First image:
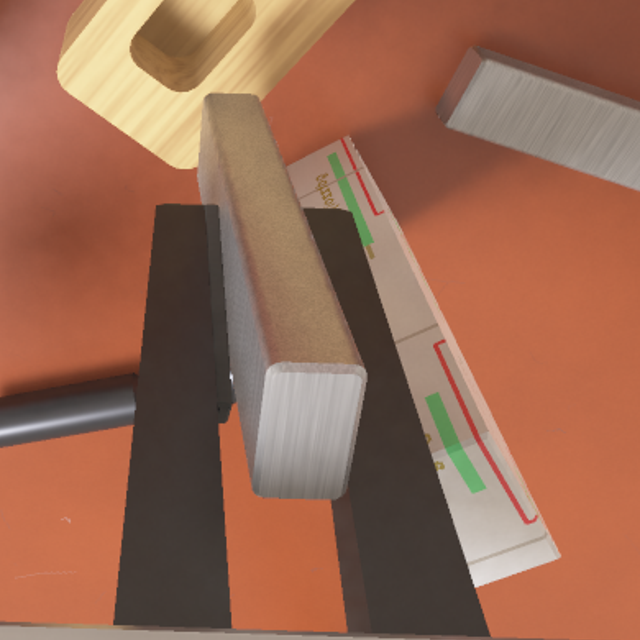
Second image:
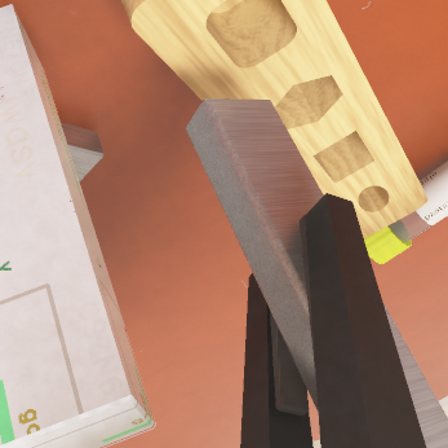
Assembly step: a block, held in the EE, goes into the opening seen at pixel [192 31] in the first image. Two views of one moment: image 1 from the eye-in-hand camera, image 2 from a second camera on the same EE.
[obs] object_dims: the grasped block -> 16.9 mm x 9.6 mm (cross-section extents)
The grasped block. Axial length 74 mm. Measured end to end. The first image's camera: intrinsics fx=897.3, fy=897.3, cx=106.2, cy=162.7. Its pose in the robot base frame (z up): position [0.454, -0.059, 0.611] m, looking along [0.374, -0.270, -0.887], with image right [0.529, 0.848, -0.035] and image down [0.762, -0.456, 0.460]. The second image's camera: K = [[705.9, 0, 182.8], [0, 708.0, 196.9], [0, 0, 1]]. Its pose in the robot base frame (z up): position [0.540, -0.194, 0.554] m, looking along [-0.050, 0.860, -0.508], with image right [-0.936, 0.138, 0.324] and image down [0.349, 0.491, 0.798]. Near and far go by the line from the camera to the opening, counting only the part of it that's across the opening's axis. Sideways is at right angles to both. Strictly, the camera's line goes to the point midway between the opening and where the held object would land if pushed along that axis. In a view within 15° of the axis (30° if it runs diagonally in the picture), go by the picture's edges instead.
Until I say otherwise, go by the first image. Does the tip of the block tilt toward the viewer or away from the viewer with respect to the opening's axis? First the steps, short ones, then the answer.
Tip at [227, 138]
50 mm back along its center line: [271, 302]
If it were straight, that would be at [262, 317]
The difference has a component of 13.3 px toward the viewer
At about 6.68 px/mm, that's 13.3 / 6.68 = 2.0 mm
Its back end leans asin(2.0 / 50) = 2° that way, so its tip points away from the viewer
Answer: away

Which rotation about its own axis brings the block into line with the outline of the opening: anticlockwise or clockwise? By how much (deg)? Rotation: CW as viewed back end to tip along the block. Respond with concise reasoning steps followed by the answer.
Across its tip, its midline runs from [203, 137] to [251, 139]
Matched to the opening, that would run from [209, 124] to [245, 152]
So it's rolled about 36° anticlockwise
Answer: 36 degrees clockwise

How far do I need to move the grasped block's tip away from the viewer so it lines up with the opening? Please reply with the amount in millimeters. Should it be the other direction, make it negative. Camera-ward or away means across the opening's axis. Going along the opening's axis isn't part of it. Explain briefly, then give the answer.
The first image: tip at [227, 138], opening at [192, 31]
The second image: tip at [227, 113], opening at [253, 27]
Let g be the gap along the axis, d the offset away from the first image's camera, and s the offset to the right in the first image
s ≈ 2.9 mm
In the first image it looks 18.9 mm out along the axis: 0.33 g + 0.94 d - 0.02 s = 18.9
In the second image it looks 11.8 mm out along the axis: 0.76 g - 0.38 d + 0.52 s = 11.8
Solving: g = 20.1 mm, d = 13.1 mm
Answer: -13.1

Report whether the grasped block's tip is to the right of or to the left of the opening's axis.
right
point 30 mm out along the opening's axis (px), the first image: [201, 95]
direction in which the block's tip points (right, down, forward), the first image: [0.02, -0.42, 0.91]
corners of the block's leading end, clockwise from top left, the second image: [204, 98], [268, 99], [249, 126], [186, 127]
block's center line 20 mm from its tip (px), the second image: [269, 194]
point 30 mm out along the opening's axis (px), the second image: [311, 132]
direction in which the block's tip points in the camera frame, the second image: [-0.36, -0.81, 0.47]
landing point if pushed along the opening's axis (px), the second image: [194, 43]
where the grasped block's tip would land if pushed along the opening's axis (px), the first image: [218, 92]
